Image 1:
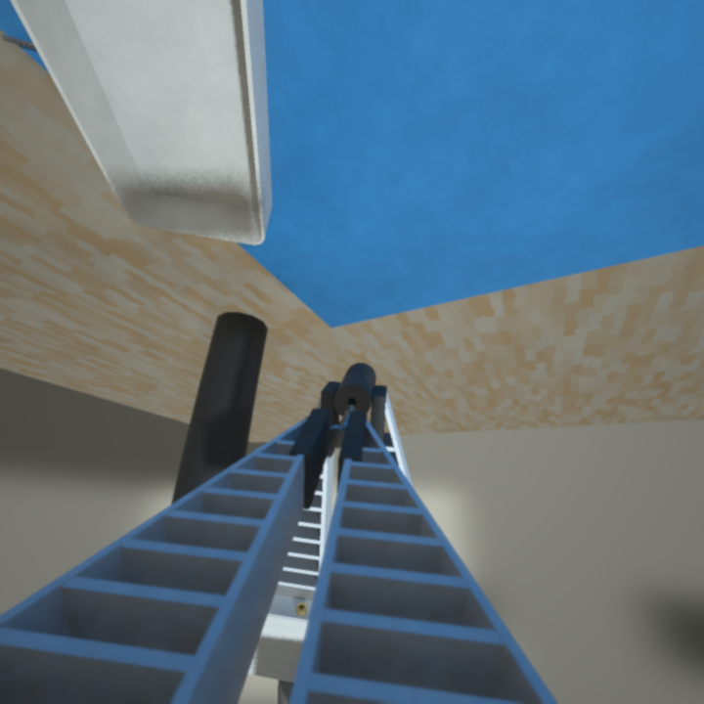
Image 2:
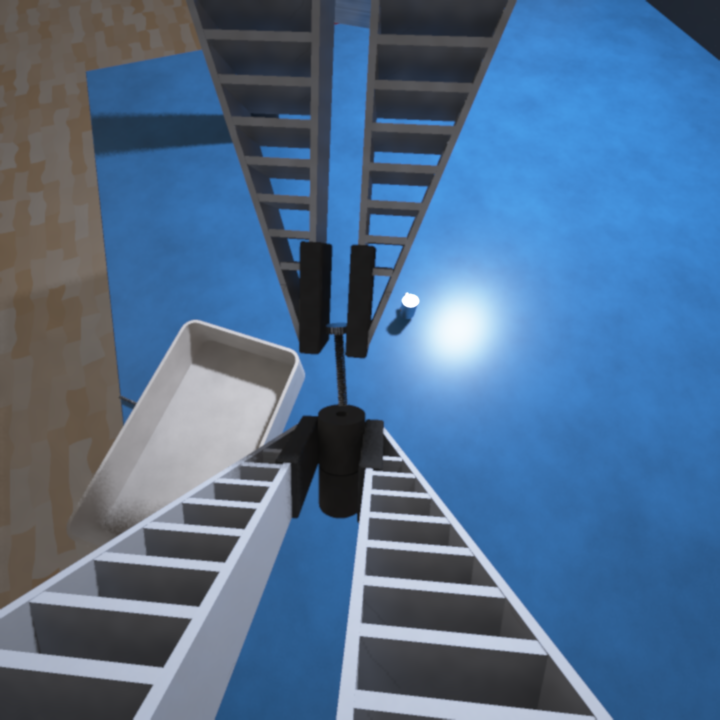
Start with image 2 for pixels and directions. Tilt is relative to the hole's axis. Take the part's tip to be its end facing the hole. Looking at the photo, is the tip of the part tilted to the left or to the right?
To the right.
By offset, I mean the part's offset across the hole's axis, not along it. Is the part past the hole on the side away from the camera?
No
